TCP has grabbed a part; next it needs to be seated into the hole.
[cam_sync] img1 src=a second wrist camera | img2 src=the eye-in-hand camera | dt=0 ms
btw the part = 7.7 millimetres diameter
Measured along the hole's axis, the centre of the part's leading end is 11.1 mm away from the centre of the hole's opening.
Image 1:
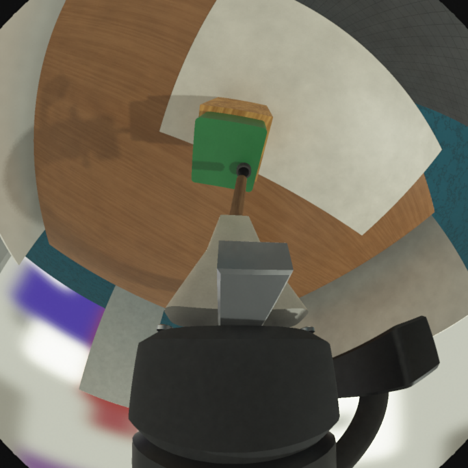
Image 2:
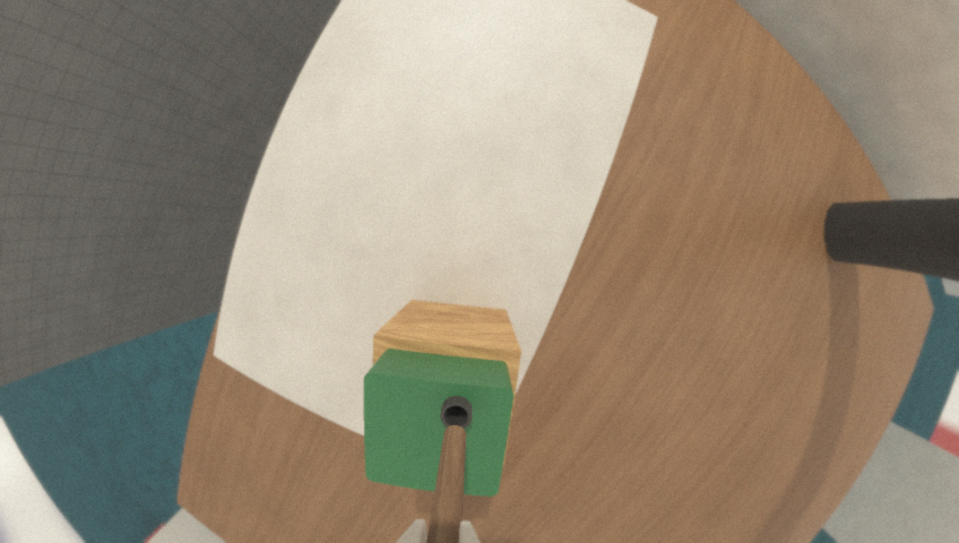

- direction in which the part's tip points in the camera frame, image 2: [-0.01, -0.11, 0.99]
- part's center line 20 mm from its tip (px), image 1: (239, 193)

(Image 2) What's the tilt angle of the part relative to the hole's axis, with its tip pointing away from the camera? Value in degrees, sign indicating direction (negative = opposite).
-1
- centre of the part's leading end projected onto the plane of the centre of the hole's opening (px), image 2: (457, 418)
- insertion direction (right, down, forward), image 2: [0.00, -0.09, 1.00]
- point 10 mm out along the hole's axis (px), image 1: (242, 177)
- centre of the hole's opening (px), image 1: (243, 172)
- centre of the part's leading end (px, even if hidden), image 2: (455, 433)
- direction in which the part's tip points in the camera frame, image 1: [0.11, -0.70, 0.71]
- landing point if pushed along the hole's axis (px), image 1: (242, 172)
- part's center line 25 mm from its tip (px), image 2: (450, 476)

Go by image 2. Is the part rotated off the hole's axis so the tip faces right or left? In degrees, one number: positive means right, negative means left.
0

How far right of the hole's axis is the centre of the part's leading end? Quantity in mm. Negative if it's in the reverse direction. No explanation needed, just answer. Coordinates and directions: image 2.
0
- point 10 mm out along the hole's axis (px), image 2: (454, 429)

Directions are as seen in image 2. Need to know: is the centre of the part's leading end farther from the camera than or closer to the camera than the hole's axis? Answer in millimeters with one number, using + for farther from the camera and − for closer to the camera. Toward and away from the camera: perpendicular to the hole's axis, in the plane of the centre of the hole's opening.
1
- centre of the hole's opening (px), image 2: (456, 416)
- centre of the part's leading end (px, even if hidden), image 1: (241, 178)

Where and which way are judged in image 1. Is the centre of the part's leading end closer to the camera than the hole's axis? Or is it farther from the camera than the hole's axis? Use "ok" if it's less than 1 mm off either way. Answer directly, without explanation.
ok
